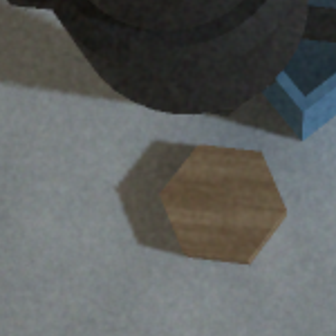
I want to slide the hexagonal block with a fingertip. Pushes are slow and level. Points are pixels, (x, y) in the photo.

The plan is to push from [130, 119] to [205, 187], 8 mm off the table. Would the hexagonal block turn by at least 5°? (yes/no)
no
